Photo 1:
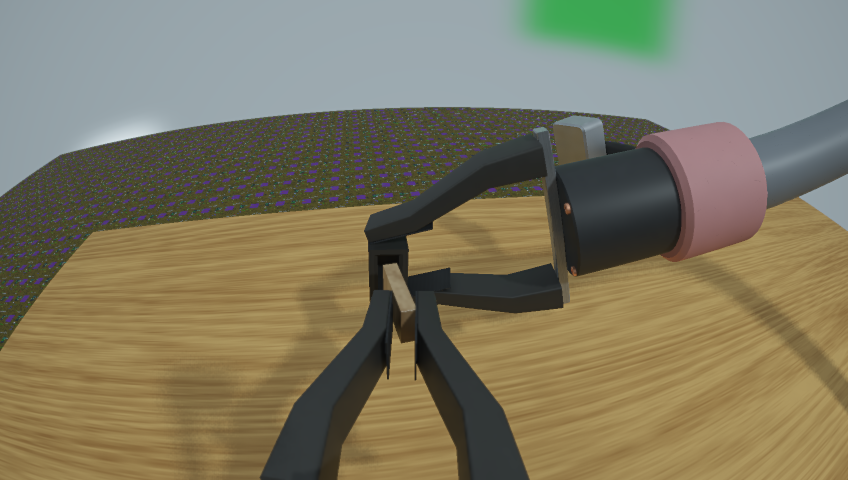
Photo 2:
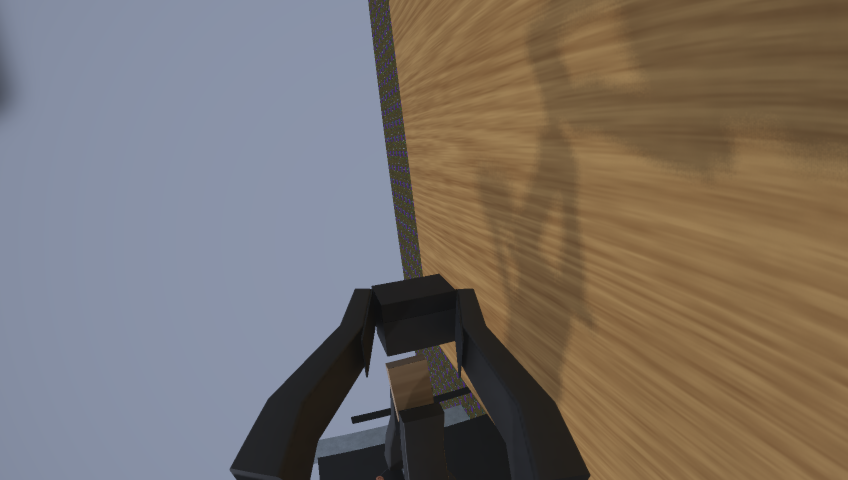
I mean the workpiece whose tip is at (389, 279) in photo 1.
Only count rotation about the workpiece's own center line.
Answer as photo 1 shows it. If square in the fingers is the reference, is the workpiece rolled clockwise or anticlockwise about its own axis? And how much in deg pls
1° clockwise

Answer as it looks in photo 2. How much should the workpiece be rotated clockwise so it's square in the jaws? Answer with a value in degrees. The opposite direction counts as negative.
1
